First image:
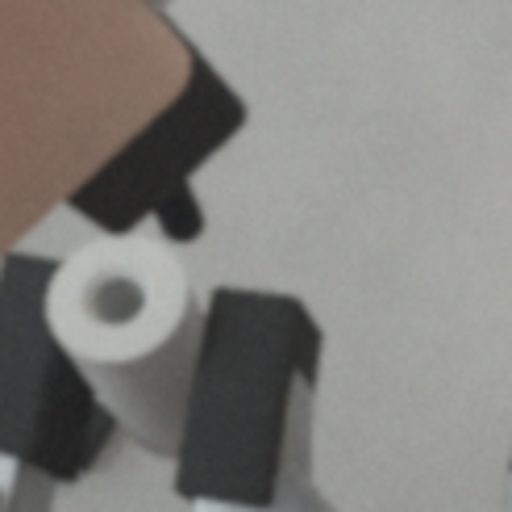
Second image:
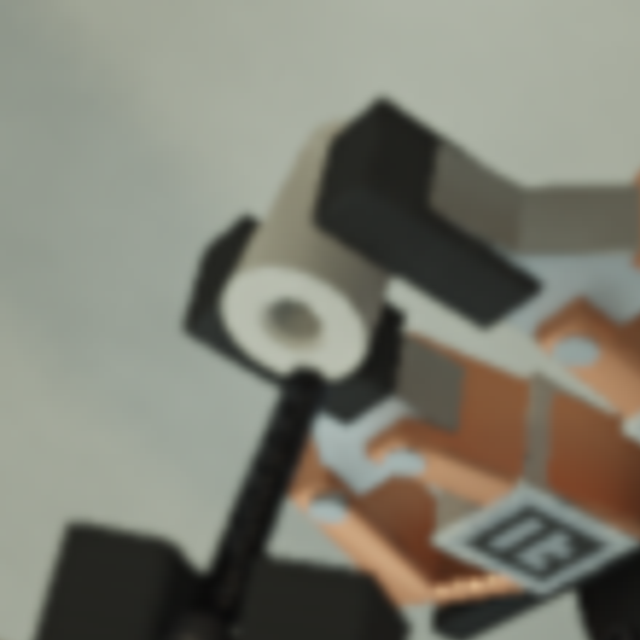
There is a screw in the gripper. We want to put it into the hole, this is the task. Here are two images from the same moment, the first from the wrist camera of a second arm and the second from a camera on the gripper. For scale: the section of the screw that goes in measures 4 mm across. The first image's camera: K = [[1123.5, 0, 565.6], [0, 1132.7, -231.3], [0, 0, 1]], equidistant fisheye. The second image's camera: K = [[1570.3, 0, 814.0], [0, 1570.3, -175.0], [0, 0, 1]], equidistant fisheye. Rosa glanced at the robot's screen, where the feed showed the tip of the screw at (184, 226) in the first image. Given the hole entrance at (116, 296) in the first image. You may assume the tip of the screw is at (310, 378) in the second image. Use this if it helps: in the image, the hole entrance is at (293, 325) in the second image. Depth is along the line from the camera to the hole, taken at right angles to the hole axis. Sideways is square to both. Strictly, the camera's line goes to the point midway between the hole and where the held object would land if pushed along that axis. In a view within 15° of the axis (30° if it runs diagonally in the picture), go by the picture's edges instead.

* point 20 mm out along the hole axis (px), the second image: (224, 478)
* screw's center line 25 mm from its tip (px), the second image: (217, 609)
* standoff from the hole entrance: 14.1 mm
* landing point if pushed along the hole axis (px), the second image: (356, 271)
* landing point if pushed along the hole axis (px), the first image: (223, 309)
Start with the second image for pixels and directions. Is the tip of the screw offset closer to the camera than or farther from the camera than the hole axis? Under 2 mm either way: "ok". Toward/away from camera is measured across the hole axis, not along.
closer
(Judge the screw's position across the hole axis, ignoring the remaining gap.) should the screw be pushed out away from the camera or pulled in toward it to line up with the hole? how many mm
pushed out away from the camera, 10.3 mm
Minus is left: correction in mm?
-3.3 mm
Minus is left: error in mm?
3.3 mm
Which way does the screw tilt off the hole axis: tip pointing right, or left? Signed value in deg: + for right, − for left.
-1
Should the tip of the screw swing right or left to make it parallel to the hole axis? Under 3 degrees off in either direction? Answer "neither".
neither
